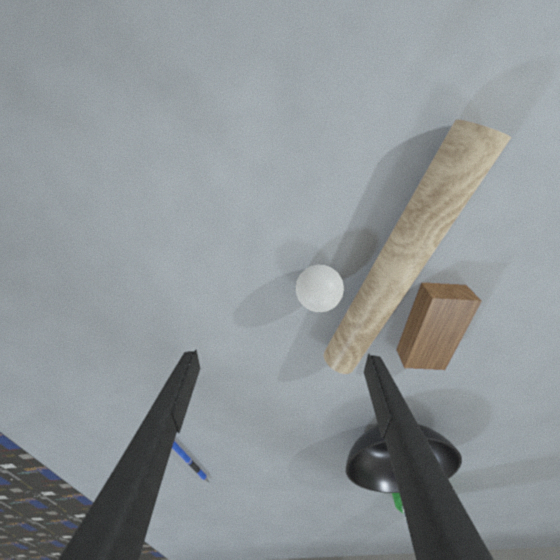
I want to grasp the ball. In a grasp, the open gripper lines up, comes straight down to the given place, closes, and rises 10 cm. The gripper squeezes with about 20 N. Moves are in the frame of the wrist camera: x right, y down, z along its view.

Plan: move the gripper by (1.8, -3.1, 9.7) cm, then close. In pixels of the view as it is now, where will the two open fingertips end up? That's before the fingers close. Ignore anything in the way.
(256, 286) and (351, 288)

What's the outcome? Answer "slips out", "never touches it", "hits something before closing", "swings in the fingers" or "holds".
holds

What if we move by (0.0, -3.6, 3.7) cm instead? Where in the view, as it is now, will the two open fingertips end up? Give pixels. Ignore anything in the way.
(216, 280) and (346, 283)

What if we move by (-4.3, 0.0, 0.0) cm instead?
(105, 358) and (270, 362)
